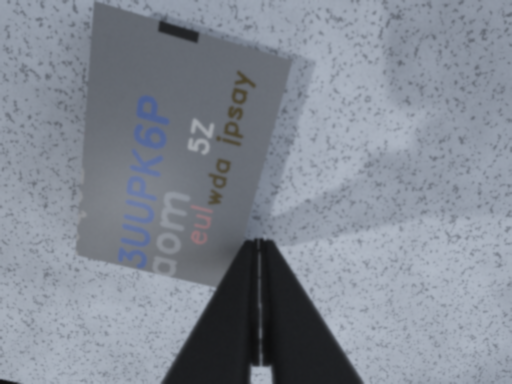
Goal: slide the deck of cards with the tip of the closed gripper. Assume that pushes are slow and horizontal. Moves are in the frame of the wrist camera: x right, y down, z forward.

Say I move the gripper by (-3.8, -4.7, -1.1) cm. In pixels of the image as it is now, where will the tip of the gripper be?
(163, 141)

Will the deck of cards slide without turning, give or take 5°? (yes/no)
yes

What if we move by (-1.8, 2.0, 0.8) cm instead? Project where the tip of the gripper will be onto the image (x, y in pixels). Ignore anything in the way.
(221, 288)
